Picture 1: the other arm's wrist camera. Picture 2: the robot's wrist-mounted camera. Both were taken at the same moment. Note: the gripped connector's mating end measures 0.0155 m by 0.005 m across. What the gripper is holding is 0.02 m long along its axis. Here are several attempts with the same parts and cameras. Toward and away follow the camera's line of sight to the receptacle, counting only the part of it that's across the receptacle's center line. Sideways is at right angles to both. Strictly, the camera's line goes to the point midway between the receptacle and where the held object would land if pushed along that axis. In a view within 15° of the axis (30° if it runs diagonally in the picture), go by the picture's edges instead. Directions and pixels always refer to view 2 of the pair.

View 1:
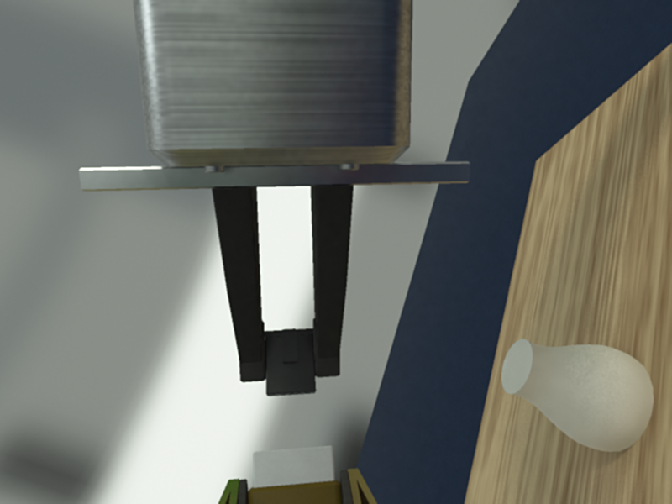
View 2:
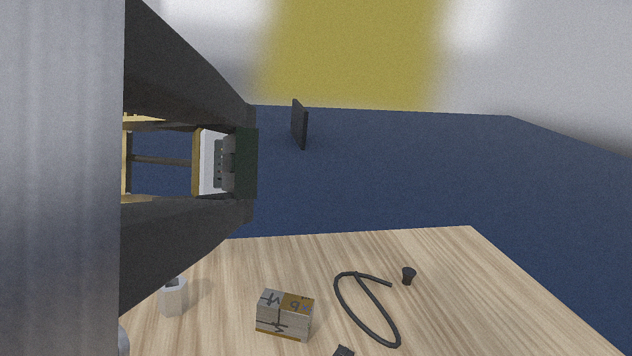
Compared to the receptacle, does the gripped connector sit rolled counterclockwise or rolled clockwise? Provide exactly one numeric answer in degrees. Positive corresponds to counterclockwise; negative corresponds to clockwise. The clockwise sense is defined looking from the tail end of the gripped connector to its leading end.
0
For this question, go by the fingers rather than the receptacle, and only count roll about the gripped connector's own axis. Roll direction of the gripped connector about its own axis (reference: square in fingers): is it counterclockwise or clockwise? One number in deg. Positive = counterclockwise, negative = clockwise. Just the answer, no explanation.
0
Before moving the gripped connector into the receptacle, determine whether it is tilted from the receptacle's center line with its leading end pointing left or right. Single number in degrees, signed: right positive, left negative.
0
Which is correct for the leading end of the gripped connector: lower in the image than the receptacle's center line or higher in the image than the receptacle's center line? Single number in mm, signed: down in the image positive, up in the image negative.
0.0
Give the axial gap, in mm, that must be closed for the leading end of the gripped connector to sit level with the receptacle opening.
15.8 mm

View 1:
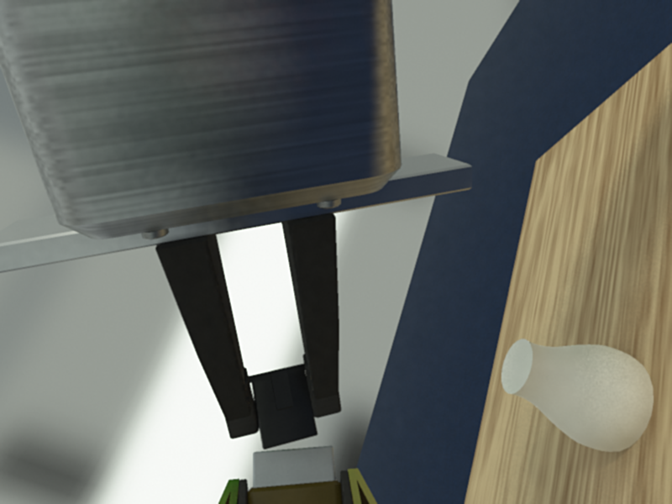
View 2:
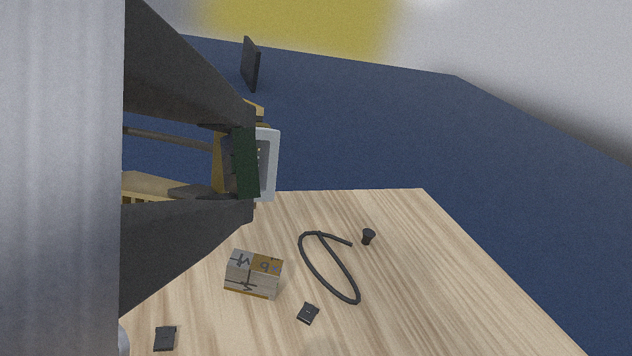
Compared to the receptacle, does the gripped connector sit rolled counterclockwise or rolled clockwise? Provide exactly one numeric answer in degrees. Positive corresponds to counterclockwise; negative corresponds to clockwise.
7
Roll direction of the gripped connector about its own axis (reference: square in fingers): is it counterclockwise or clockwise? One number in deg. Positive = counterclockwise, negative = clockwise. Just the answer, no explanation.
7
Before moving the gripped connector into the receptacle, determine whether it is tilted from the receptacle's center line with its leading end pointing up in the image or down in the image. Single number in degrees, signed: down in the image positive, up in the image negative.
5
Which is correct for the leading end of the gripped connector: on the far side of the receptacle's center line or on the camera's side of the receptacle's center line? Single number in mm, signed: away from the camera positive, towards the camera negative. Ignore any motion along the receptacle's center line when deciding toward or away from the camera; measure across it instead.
-9.5
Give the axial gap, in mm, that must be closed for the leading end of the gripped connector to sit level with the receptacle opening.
1.8 mm
